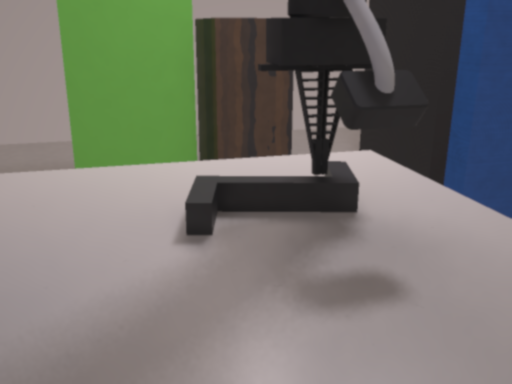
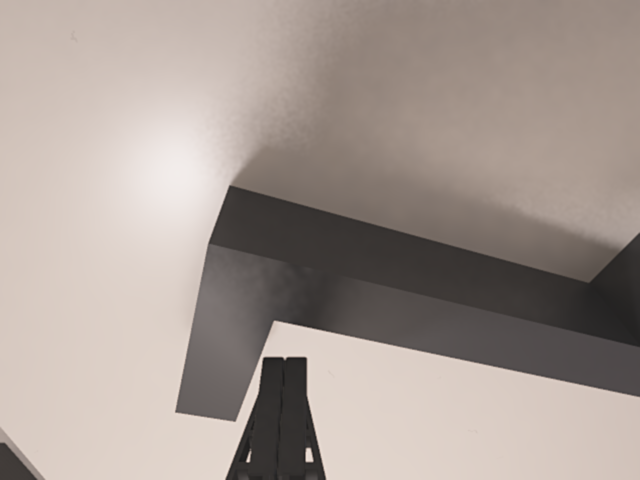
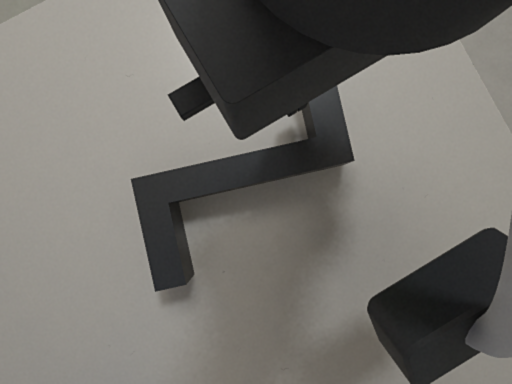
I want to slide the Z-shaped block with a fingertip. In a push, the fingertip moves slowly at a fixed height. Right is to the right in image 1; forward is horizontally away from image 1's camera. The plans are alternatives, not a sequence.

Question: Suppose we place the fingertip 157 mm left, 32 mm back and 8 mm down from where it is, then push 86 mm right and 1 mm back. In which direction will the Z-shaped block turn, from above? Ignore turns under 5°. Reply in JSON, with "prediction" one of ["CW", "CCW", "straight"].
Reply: {"prediction": "straight"}

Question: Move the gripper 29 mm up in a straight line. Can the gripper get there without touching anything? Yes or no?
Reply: Yes

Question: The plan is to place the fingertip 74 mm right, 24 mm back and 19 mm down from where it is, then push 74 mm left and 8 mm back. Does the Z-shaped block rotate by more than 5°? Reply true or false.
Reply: false
